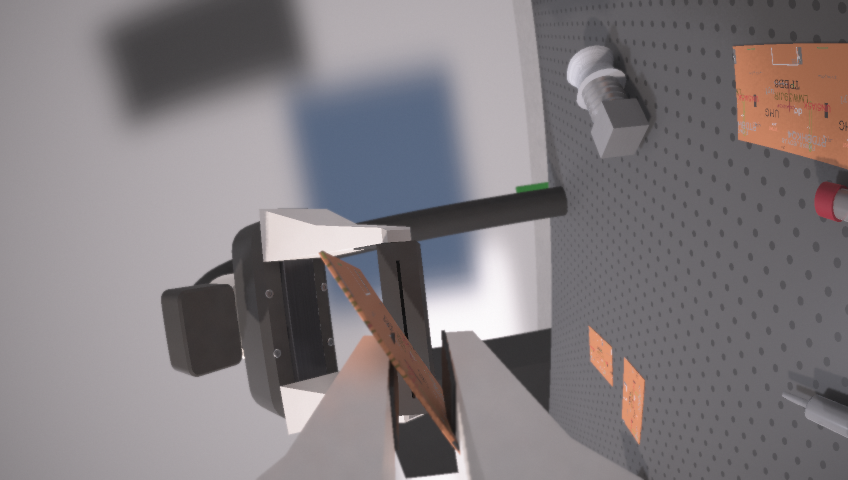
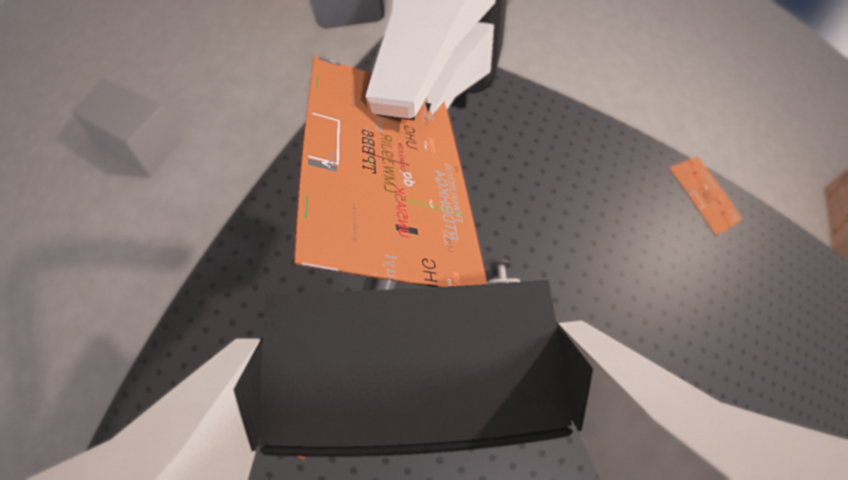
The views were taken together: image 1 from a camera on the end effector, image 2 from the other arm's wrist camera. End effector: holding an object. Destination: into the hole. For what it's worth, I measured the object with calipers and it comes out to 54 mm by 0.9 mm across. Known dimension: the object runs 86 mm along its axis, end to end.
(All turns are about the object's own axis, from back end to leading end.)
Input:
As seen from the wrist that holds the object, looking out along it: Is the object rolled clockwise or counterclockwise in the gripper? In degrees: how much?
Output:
31.4 degrees counterclockwise
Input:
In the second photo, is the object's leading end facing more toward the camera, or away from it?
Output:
toward
